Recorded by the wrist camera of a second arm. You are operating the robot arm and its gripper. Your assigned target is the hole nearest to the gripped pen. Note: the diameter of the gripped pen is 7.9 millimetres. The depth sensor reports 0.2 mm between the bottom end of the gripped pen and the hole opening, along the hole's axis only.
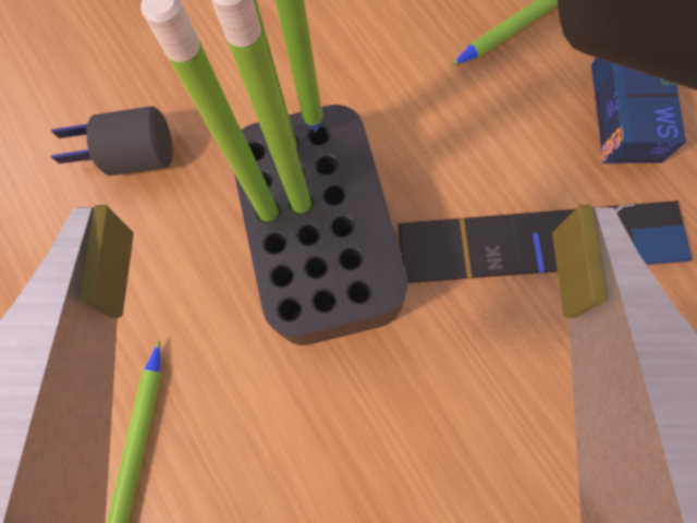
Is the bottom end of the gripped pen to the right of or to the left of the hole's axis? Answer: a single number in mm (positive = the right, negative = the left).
-1
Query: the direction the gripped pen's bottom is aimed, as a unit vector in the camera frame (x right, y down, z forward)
[0.04, 0.22, 0.97]
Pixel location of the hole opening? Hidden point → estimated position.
[318, 134]
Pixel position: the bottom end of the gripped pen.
[315, 131]
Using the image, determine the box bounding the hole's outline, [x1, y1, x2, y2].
[308, 125, 328, 144]
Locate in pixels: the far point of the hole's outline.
[316, 125]
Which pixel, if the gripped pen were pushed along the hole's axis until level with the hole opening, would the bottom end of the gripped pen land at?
[315, 131]
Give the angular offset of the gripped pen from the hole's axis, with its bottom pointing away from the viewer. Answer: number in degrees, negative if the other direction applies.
2
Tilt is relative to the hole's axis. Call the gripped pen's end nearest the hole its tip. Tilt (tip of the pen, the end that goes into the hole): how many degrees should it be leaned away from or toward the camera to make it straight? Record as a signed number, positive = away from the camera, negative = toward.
-2°
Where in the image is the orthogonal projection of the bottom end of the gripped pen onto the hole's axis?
[318, 134]
